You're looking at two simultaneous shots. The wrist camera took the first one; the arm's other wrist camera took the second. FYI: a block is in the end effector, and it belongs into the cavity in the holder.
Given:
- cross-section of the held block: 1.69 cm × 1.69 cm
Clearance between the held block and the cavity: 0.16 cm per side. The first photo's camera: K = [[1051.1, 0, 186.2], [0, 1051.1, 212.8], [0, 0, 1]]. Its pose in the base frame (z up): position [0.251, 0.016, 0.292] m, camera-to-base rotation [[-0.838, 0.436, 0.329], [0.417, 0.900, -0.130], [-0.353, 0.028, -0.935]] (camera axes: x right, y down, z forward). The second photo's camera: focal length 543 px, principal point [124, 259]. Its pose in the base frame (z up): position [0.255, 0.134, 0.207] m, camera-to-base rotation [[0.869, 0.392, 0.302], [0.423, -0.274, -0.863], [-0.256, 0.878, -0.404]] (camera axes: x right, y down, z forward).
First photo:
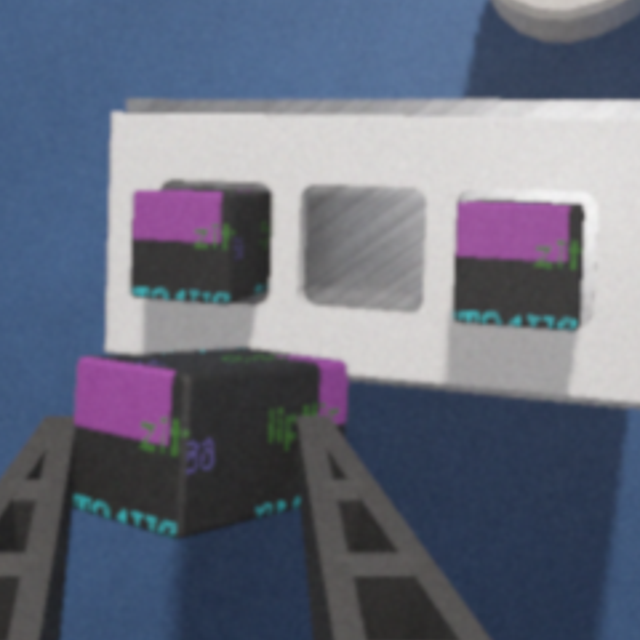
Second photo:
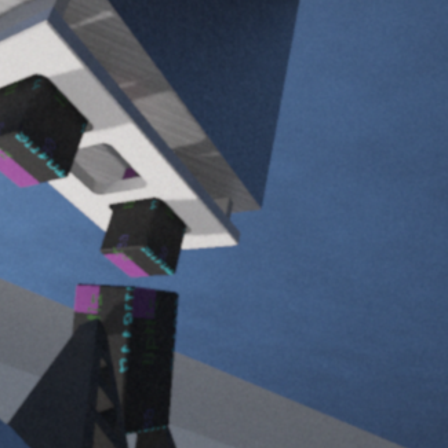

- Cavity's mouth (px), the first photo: [360, 249]
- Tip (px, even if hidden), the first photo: [291, 419]
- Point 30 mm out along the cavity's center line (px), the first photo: [314, 263]
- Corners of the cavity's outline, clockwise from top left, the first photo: [300, 183], [428, 187], [422, 317], [295, 308]
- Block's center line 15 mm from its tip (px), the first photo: [215, 430]
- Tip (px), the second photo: [128, 287]
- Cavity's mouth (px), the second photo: [101, 171]
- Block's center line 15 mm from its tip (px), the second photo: [122, 355]
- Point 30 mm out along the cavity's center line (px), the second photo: [68, 269]
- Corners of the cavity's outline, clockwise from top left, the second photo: [50, 155], [108, 140], [151, 186], [95, 196]
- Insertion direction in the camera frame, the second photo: [0.26, -0.88, 0.40]
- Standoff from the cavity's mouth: 35.1 mm
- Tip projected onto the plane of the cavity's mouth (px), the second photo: [163, 161]
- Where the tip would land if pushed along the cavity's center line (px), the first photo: [348, 372]
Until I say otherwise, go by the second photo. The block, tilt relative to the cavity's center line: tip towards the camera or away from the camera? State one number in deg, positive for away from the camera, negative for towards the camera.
-18
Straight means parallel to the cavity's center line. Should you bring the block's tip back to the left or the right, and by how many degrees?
The right, 12°
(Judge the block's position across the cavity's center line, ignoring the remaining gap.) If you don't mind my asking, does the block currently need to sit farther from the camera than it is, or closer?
farther
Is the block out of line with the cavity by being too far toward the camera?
Yes
